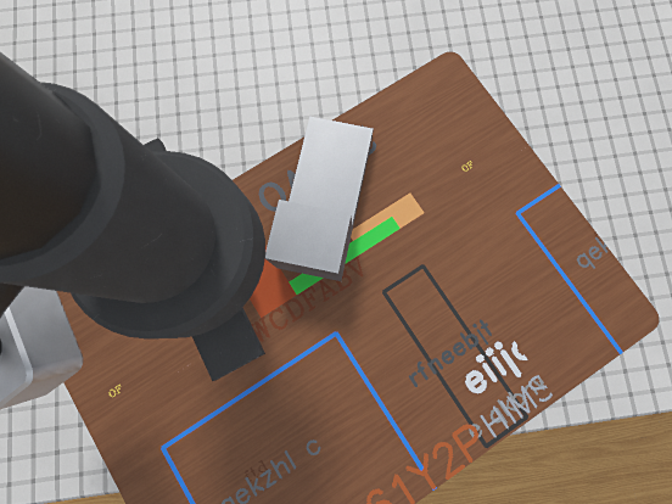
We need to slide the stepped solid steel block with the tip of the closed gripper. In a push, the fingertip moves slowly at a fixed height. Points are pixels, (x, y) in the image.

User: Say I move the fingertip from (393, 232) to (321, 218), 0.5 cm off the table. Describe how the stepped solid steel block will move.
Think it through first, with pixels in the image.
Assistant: In the image, it goes mostly left.
The center of mass is at (319, 213). Projected to the push's height, it's at (321, 217).
The push's line passes through the center of mass.
Pushing left, through the center of mass, slides it with almost no turn.
Answer: It slides along with almost no turn.
